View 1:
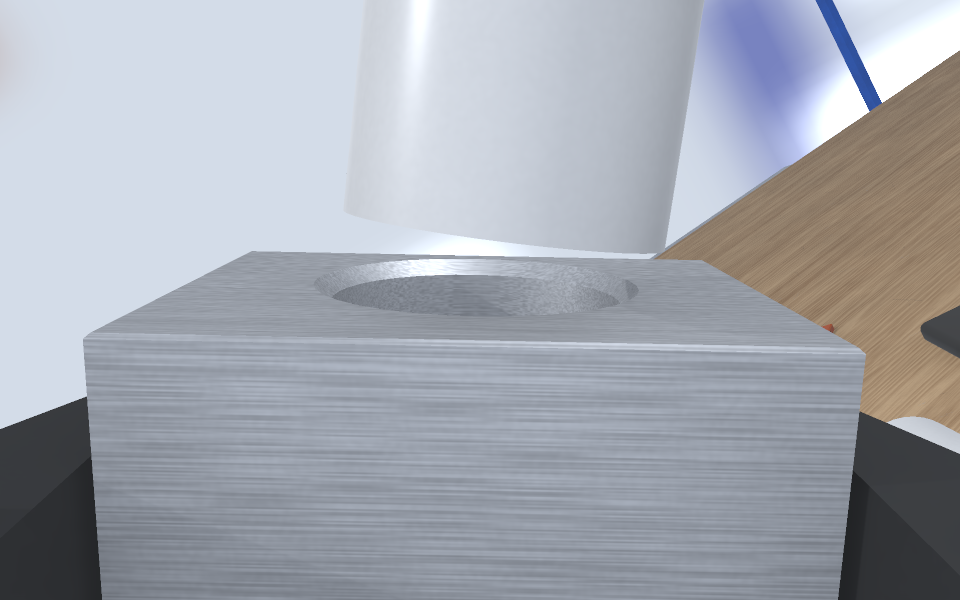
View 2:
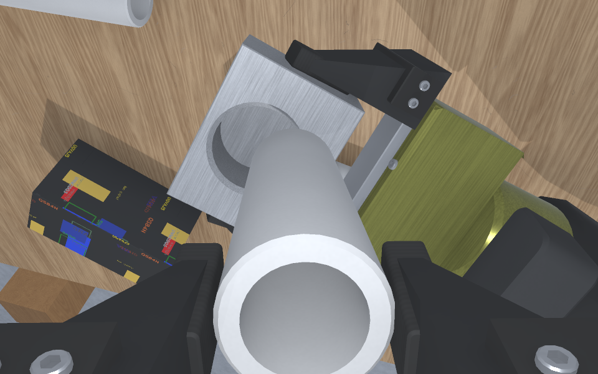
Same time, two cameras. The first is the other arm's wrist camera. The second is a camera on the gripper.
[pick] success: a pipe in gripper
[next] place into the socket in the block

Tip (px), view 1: [503, 228]
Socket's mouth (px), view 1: [476, 282]
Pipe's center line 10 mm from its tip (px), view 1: [516, 128]
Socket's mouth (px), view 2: [255, 150]
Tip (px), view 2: [293, 170]
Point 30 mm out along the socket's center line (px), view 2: [249, 178]
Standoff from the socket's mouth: 8.3 mm
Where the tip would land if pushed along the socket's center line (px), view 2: [293, 163]
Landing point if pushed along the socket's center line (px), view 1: [501, 308]
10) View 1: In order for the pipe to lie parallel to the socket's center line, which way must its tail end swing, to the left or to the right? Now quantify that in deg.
5.8° left
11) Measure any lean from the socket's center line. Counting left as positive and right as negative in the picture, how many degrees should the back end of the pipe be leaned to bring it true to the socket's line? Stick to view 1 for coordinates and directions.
5.8°
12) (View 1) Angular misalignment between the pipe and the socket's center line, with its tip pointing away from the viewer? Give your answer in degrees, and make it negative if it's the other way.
-2.1
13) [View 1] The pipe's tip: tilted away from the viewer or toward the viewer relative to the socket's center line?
Toward
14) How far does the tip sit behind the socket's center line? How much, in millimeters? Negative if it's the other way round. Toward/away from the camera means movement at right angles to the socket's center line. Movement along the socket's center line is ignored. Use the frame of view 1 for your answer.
-15.3
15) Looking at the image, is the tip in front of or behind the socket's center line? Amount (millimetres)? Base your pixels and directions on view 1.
15.3 mm in front
